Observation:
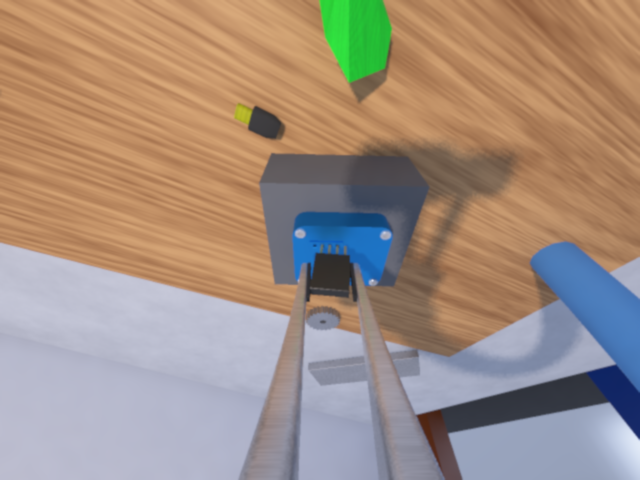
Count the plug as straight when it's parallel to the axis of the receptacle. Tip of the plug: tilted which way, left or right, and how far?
6° to the right
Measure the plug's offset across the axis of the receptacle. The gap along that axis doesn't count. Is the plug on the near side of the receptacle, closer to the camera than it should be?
Yes
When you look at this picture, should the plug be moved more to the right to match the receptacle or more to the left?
left
